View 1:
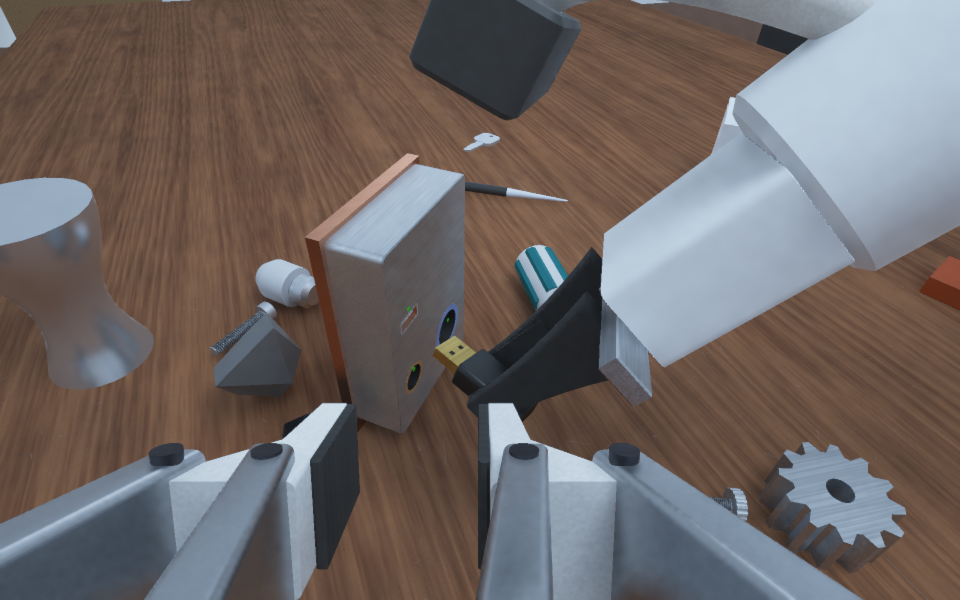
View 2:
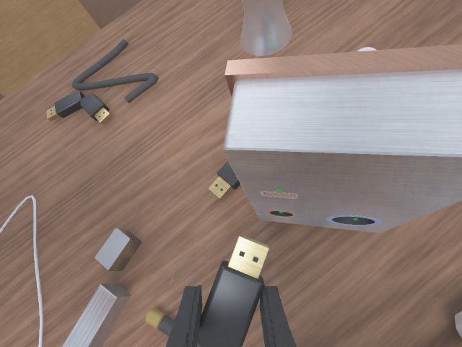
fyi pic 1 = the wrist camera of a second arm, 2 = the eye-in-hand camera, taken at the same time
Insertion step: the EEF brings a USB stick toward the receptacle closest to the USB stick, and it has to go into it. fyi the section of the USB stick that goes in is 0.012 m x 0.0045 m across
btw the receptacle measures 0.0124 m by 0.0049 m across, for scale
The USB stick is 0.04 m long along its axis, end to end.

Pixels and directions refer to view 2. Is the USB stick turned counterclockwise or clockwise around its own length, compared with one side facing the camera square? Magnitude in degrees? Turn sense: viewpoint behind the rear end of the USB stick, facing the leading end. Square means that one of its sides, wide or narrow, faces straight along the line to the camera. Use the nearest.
Clockwise, 5°

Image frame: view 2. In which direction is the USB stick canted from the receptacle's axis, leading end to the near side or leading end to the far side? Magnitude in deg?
Near side, 14°

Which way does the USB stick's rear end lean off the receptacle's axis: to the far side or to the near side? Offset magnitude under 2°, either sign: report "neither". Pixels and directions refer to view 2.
Far side

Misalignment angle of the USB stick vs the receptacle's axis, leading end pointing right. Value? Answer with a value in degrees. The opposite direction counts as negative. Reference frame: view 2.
15

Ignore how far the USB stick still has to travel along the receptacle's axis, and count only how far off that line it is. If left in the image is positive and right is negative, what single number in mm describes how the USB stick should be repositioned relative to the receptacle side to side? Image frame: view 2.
-7.9 mm

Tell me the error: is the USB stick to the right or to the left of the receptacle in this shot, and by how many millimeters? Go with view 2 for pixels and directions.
To the left, 7.9 millimeters

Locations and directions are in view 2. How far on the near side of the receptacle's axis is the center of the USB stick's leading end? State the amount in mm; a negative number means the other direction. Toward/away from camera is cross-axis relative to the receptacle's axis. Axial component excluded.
-0.6

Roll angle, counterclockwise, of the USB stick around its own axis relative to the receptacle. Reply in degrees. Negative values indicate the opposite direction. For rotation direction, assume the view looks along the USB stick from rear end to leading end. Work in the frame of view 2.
-13
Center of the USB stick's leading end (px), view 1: [443, 345]
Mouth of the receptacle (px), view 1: [409, 318]
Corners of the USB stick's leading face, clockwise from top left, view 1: [435, 347], [454, 335], [451, 343], [431, 355]
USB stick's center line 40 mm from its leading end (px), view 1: [527, 413]
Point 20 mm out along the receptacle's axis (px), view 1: [455, 333]
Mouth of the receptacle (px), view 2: [279, 194]
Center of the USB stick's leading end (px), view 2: [254, 240]
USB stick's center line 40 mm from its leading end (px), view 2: [215, 344]
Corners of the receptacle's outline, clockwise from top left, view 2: [262, 191], [295, 194], [295, 197], [264, 195]
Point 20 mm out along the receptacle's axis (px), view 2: [275, 247]
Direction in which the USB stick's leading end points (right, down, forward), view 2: [0.36, -0.93, 0.07]
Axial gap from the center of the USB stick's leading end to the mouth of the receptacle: 18.7 mm
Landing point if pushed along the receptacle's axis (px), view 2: [259, 193]
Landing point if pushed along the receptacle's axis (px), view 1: [399, 331]

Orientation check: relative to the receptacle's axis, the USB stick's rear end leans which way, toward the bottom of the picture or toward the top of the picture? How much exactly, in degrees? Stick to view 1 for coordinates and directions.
Down, 20°
